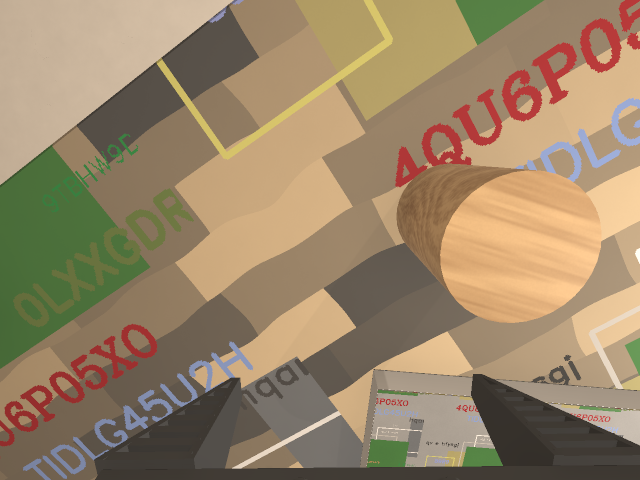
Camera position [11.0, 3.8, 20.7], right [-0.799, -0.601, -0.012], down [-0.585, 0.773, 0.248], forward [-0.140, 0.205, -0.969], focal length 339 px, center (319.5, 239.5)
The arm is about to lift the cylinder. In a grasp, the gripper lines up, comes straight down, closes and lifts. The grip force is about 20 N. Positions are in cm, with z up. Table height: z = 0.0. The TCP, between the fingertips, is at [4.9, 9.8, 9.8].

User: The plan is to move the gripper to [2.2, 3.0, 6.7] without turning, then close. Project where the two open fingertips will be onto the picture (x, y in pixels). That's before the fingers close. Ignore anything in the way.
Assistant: [395, 266] and [597, 263]

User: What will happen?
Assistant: It's held firmly, and lifts cleanly.
